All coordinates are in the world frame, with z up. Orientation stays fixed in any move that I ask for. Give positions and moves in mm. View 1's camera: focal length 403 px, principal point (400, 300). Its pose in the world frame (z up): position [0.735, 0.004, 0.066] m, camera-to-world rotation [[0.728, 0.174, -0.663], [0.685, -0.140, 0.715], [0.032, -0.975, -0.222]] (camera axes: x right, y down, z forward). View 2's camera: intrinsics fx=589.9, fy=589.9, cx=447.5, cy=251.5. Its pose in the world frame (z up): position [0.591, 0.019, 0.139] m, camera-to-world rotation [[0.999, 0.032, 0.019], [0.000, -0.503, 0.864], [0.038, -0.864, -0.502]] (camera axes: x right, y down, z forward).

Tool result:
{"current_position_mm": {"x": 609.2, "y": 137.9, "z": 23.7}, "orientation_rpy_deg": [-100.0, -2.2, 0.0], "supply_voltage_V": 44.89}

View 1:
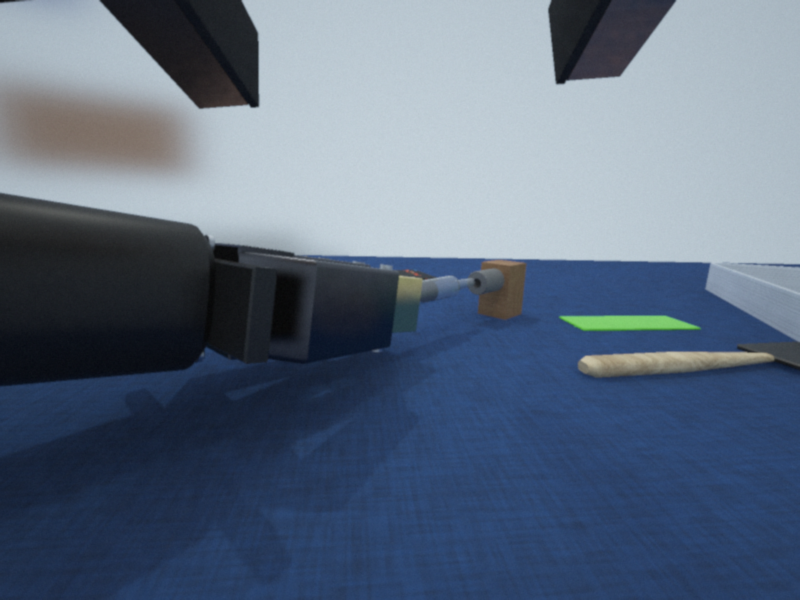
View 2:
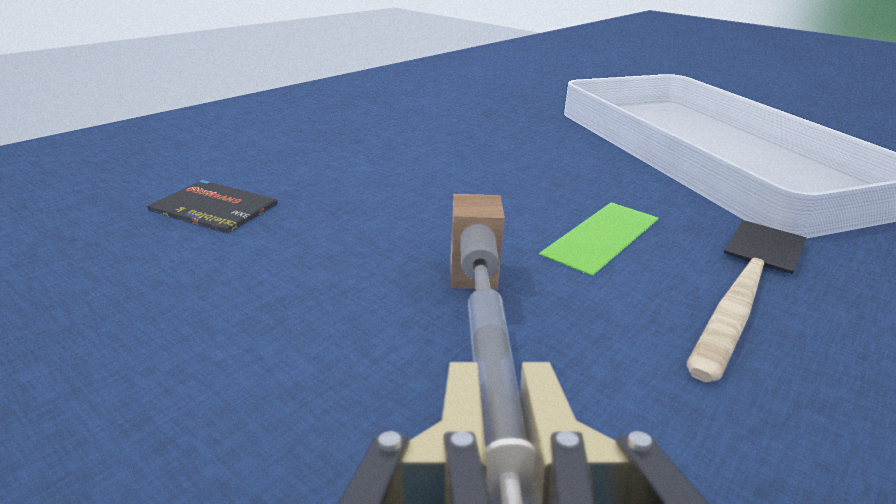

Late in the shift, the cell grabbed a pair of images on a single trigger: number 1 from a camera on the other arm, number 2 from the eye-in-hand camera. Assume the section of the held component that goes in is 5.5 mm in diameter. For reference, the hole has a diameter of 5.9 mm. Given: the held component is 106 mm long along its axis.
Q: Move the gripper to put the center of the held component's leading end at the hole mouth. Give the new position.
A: {"x": 609.3, "y": 143.6, "z": 22.4}
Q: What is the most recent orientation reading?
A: [-100.0, -2.2, 0.0]
